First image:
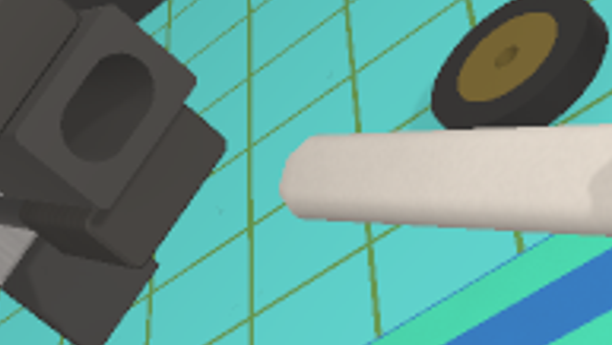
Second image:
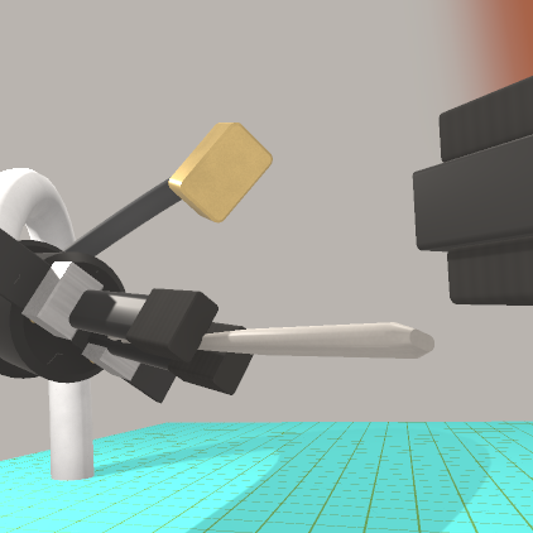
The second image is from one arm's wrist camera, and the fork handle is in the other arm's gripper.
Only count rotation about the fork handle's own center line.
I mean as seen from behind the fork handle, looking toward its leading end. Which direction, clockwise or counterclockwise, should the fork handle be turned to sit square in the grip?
counterclockwise
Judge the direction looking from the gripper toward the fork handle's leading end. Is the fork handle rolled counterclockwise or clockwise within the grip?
clockwise
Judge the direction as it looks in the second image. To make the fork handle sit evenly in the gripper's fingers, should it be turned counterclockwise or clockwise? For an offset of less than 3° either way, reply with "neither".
clockwise
